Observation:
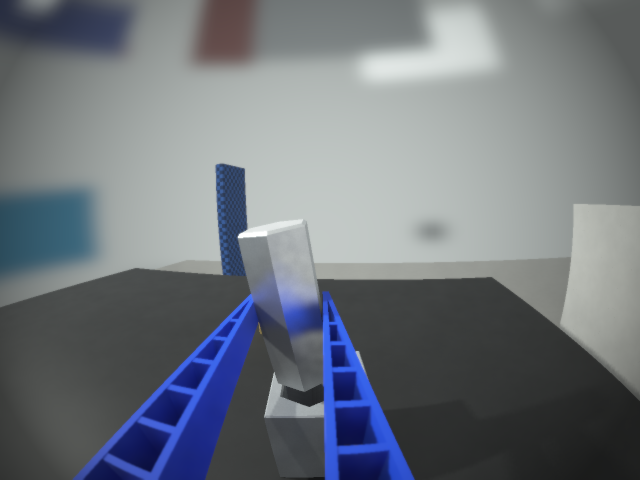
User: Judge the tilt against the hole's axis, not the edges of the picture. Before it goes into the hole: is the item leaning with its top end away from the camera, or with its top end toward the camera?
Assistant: toward
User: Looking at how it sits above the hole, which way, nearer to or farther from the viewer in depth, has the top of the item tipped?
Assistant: Toward the viewer
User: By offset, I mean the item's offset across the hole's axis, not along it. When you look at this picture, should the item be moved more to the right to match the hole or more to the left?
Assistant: right
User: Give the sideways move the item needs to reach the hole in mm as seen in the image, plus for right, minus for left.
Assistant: +1.1 mm
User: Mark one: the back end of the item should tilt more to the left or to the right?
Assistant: right
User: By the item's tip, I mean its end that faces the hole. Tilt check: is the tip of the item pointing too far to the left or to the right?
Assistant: right
